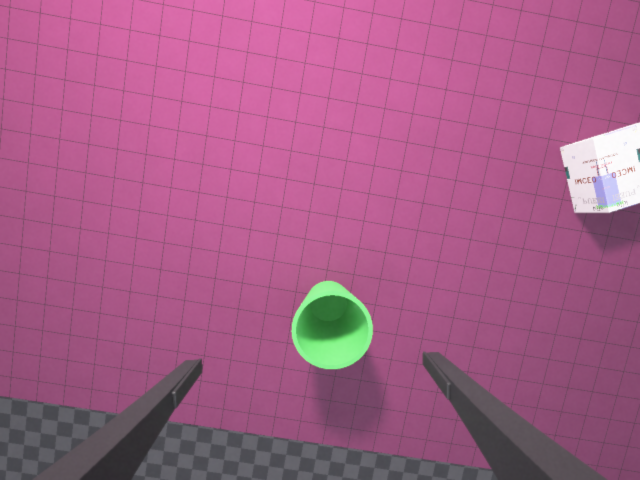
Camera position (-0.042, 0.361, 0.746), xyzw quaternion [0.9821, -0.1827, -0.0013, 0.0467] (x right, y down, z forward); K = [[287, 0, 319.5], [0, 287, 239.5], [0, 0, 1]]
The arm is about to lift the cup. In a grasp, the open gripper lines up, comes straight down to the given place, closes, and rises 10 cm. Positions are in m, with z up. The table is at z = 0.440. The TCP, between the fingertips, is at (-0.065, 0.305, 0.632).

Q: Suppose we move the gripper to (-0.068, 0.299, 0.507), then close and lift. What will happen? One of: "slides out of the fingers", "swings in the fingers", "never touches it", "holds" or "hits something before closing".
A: slides out of the fingers
